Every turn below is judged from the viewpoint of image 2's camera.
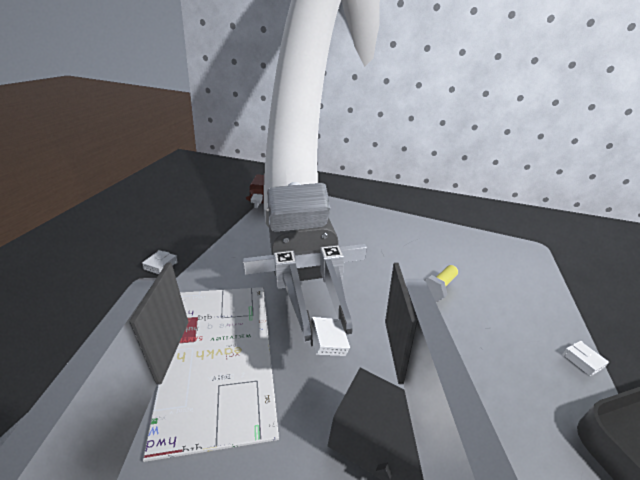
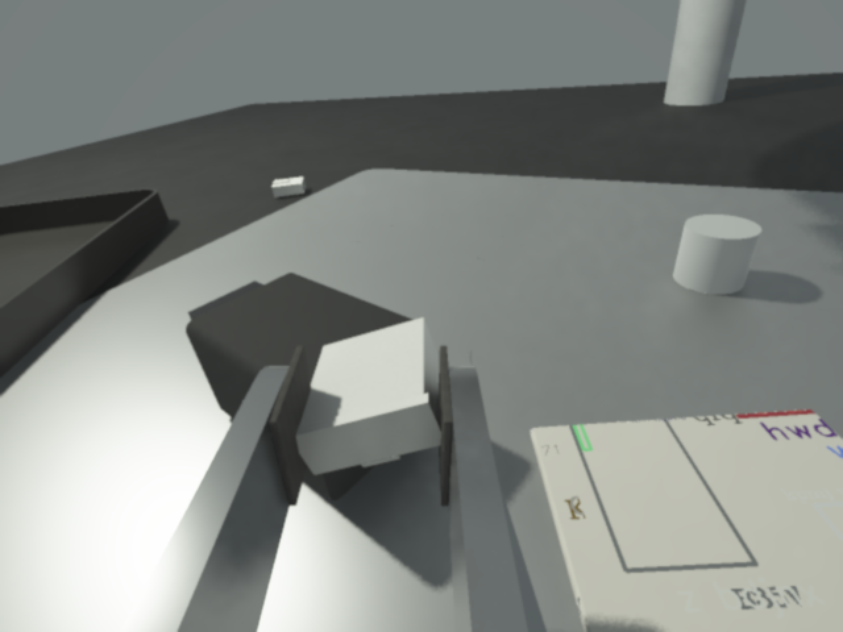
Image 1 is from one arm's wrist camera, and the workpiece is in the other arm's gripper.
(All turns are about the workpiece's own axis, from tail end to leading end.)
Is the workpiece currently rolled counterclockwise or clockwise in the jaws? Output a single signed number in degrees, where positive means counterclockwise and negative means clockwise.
19
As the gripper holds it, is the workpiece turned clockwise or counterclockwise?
counterclockwise
